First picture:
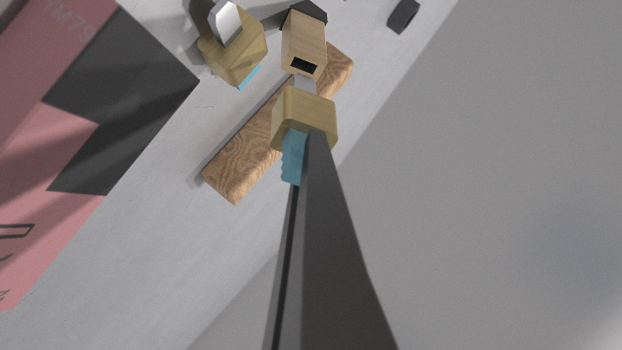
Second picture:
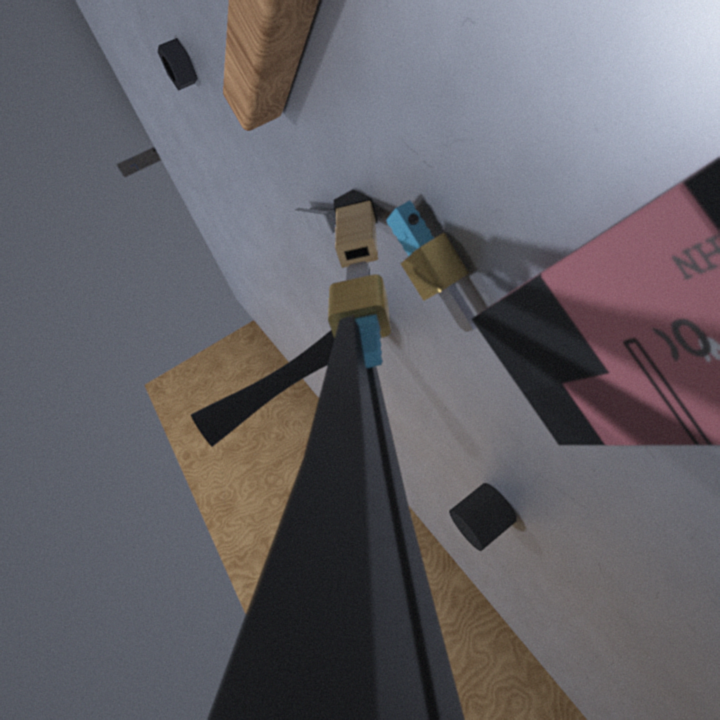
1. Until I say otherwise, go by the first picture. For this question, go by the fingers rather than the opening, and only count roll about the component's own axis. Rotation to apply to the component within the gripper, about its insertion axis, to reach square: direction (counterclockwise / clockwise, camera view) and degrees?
counterclockwise, 7.6°

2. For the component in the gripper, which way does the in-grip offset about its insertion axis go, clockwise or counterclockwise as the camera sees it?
clockwise

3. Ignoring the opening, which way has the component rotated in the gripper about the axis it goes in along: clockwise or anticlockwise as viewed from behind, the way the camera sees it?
clockwise
